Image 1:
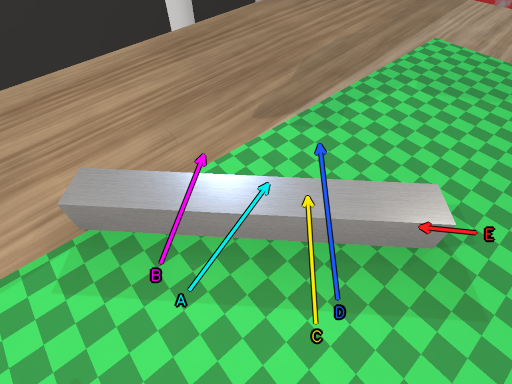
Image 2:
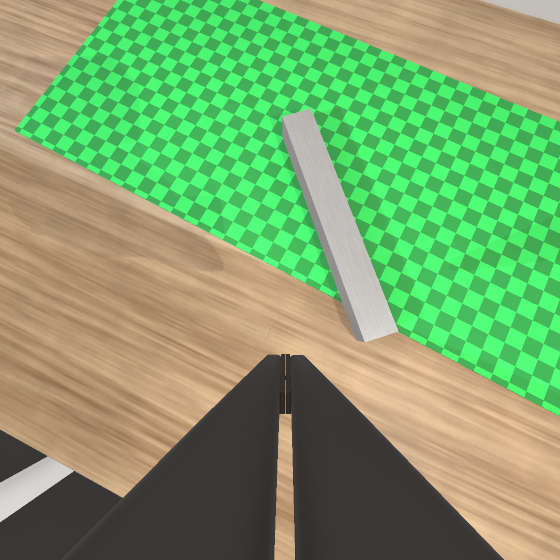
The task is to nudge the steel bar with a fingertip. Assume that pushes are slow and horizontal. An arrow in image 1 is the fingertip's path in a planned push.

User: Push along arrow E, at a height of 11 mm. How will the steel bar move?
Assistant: It slides along with almost no turn.
